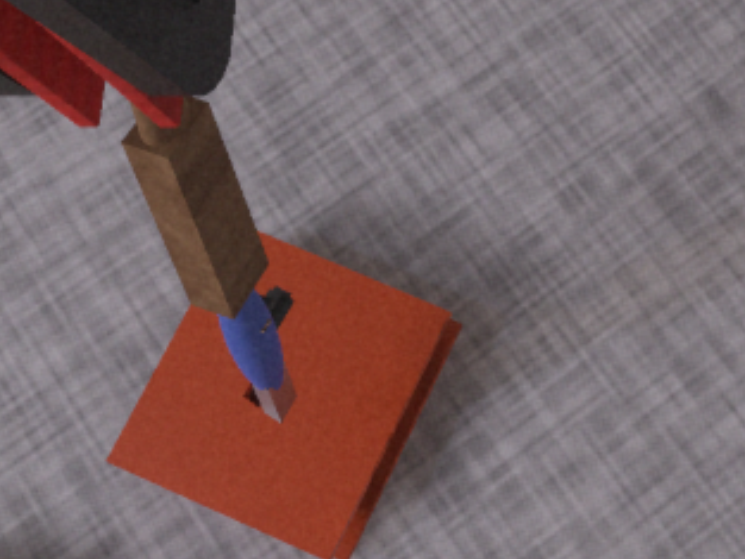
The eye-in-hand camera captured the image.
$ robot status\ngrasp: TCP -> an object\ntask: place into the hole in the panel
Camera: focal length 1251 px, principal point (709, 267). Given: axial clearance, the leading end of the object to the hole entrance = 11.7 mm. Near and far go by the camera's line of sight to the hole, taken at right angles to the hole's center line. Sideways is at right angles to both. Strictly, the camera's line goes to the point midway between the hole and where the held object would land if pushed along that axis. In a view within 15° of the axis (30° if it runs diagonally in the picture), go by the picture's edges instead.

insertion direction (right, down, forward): [0.01, 0.25, 0.97]
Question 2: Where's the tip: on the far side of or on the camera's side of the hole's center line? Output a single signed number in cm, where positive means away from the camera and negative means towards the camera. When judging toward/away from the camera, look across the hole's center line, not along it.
-0.9
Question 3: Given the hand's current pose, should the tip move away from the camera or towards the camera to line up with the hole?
away
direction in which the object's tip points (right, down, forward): [-0.12, 0.52, 0.85]
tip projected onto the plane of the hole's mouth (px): (307, 420)
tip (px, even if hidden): (281, 408)
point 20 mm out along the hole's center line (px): (204, 366)
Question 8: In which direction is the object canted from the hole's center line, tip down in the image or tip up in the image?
down
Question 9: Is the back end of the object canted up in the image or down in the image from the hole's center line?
up
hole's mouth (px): (257, 390)
